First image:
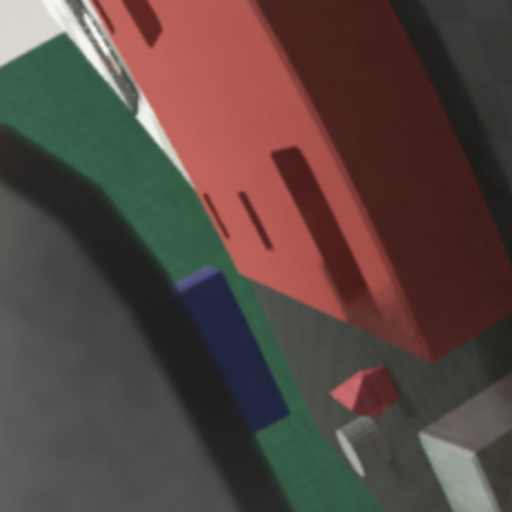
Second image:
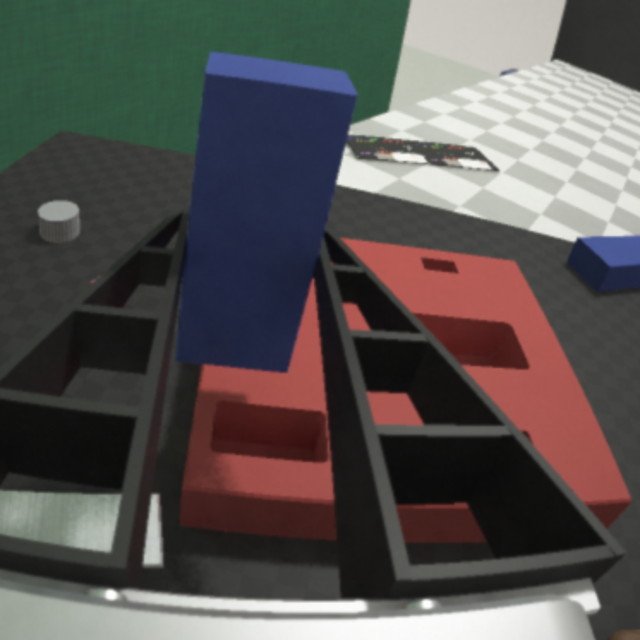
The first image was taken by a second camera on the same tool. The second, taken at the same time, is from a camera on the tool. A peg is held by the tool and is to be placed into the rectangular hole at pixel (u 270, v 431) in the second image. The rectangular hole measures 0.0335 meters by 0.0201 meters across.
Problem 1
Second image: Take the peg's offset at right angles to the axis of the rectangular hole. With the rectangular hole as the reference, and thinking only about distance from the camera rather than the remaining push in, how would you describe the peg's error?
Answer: Further from the camera than the target

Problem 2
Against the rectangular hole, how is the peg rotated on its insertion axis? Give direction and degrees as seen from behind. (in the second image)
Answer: Anticlockwise 3°

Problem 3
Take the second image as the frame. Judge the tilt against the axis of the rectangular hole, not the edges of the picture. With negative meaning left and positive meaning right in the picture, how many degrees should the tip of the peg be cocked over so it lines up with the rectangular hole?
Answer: 2°

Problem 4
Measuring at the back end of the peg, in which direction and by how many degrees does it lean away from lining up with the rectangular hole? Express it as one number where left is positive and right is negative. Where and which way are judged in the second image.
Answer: -2°

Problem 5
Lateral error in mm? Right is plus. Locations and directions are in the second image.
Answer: -14.8 mm

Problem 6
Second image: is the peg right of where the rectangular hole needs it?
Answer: no

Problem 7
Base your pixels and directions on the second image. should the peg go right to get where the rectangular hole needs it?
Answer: yes
